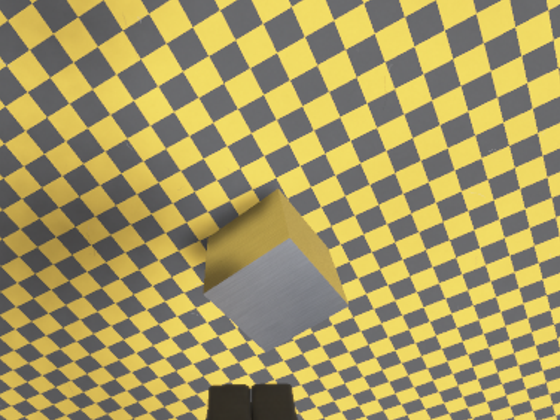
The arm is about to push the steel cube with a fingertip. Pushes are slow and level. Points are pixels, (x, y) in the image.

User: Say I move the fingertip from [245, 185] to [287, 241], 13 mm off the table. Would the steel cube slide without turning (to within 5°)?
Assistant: No.
